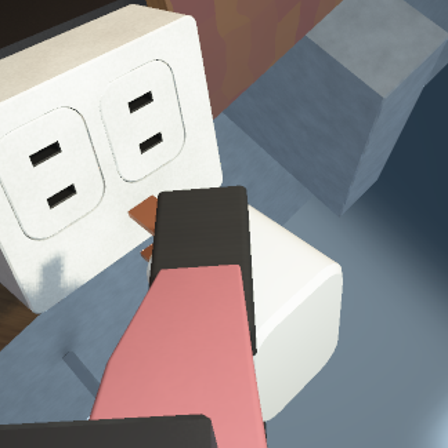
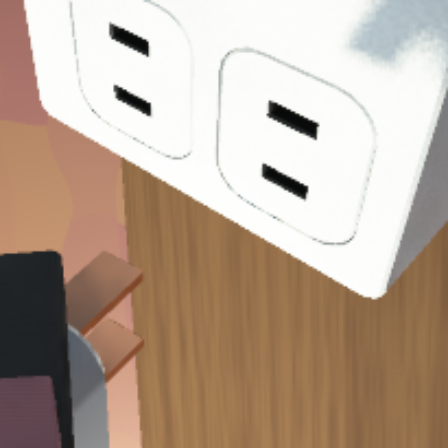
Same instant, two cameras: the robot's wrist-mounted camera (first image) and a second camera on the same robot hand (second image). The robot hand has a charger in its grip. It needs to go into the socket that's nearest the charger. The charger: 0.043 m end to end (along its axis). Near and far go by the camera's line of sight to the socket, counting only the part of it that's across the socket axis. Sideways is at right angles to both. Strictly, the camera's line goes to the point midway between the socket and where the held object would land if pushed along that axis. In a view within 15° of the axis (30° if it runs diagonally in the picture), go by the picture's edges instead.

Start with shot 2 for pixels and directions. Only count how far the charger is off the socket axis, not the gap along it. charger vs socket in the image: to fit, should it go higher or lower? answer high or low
low
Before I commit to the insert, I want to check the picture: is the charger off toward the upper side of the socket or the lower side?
It's off toward the upper side in the picture.
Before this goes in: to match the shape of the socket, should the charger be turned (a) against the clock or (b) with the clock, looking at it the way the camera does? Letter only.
b
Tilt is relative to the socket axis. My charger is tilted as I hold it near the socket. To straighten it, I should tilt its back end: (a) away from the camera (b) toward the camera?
a
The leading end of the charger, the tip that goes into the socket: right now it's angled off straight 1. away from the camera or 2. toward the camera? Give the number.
1
